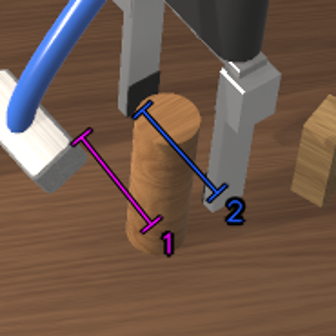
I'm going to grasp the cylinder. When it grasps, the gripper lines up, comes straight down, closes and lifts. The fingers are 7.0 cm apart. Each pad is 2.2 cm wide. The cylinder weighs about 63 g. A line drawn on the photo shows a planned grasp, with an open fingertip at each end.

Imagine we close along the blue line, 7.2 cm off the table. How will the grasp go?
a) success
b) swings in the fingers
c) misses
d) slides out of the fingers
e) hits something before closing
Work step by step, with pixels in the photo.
Open fingertips: (142, 110) and (217, 192)
Way in: clear.
The fingers overlap it by 3.3 cm from their tips.
Width at the pads: 3.5 cm
Once gripped, the pads press on it head-on.
Weight: about 63 g
Center of mass: (161, 176), 0.9 cm horizontally from the middle of where it's gripped
The pads can hold that.
Answer: a
